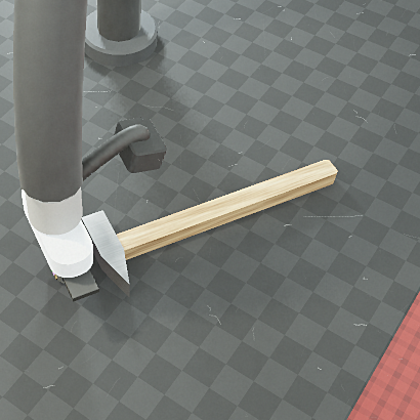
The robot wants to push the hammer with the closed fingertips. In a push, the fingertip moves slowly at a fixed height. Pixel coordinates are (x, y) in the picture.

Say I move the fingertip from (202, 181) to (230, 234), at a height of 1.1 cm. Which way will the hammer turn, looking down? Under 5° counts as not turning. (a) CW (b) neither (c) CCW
a
